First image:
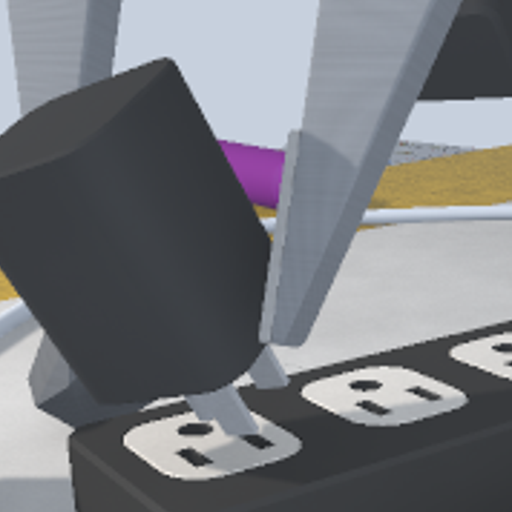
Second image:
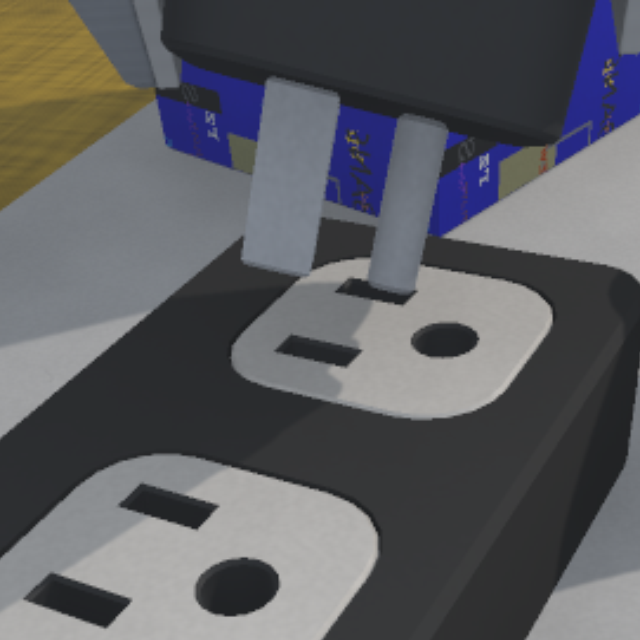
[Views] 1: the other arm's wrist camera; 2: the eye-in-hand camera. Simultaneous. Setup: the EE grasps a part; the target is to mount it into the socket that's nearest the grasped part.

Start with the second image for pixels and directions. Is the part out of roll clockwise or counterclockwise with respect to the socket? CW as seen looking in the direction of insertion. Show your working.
Across its bottom, its midline runs from [247, 257] to [412, 295]
Matched to the socket, that would run from [259, 256] to [405, 297]
So it's rolled about 27° counterclockwise
Answer: counterclockwise
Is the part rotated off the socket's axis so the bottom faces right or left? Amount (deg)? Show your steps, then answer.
Bottom at [331, 276]
20 mm back along its center line: [373, 39]
If it were straight, that would be at [306, 44]
The difference has a component of 66.6 px right
At about 11.62 px/mm, that's 66.6 / 11.62 = 5.7 mm
Its tail end leans asin(5.7 / 20) = 17° that way, so its bottom points left
Answer: 17° left
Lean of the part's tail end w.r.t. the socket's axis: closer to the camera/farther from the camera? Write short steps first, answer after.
If it were straight, the part would be seen about 63° from end-on
It's seen about 85° from end-on
Its tail end leans 85 - 63 = 22° farther from the camera, so its bottom points closer to the camera
Answer: farther
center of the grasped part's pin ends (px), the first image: [236, 412]
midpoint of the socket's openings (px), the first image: [211, 439]
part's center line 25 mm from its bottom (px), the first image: [166, 298]
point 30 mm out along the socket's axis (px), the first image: [200, 277]
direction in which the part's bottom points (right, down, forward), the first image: [0.44, 0.73, 0.52]
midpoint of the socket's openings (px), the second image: [392, 329]
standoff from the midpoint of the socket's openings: 6.1 mm
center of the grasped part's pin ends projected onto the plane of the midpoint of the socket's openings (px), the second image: [337, 334]
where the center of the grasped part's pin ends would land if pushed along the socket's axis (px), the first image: [238, 444]
